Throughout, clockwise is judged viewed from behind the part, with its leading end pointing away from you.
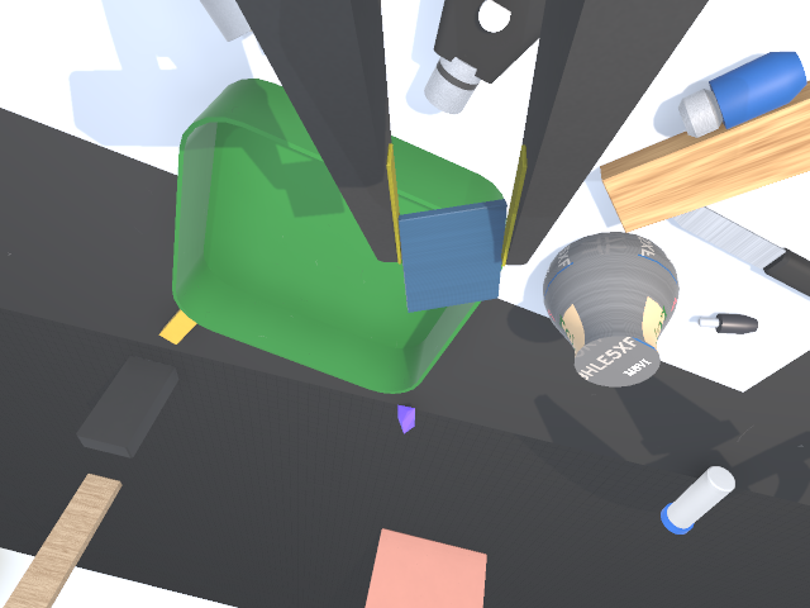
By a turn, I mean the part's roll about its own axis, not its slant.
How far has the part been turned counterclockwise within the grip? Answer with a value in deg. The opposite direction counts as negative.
13
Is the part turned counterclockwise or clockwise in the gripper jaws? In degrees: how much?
Counterclockwise, 13°
